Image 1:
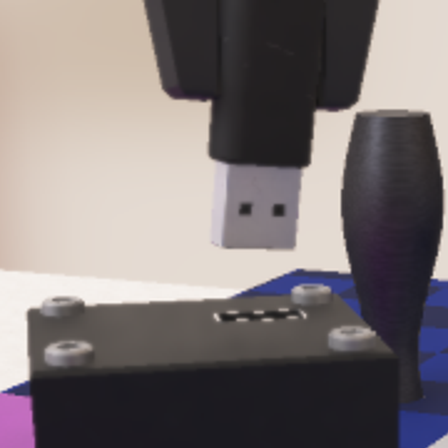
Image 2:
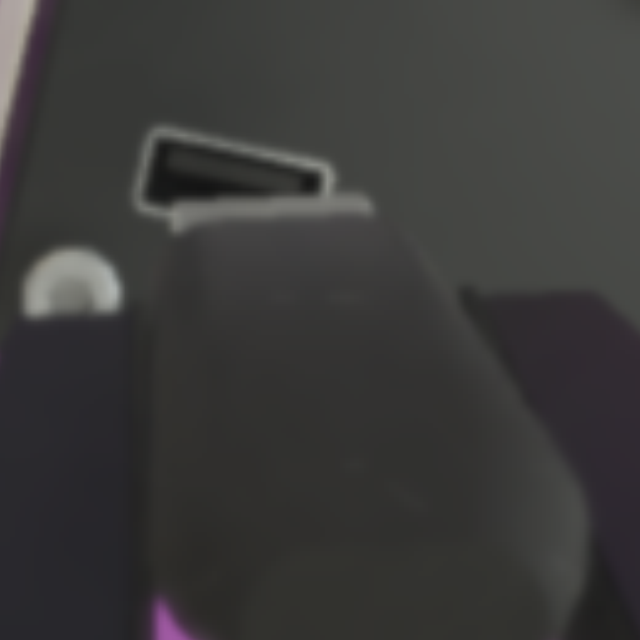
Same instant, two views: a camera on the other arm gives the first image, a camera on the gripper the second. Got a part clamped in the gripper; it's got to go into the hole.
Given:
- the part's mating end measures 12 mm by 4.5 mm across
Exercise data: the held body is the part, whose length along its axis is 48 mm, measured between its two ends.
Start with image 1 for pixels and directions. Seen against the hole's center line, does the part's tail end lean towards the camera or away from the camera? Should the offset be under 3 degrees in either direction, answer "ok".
ok

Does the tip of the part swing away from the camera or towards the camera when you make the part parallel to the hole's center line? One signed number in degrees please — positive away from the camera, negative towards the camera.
1

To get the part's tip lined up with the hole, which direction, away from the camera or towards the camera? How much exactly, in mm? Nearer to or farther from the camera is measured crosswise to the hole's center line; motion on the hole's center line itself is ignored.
0 mm

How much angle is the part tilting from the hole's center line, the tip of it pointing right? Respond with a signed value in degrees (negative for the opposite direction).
-7

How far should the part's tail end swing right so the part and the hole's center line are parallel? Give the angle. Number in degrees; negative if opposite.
-7

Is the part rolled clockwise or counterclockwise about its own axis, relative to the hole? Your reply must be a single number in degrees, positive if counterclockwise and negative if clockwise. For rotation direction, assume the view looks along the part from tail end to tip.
16

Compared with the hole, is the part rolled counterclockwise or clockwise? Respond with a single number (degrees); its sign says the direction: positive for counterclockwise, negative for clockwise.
16
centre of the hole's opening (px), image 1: (260, 315)
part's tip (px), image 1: (252, 246)
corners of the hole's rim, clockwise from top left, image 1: (216, 314), (298, 310), (304, 317), (220, 321)
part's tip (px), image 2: (271, 233)
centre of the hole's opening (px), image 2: (233, 187)
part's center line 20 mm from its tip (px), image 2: (303, 336)
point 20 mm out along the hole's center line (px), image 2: (293, 274)
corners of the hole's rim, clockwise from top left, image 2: (154, 132), (328, 170), (311, 241), (137, 204)
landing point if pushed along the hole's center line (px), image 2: (242, 192)
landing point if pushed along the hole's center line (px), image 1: (255, 315)
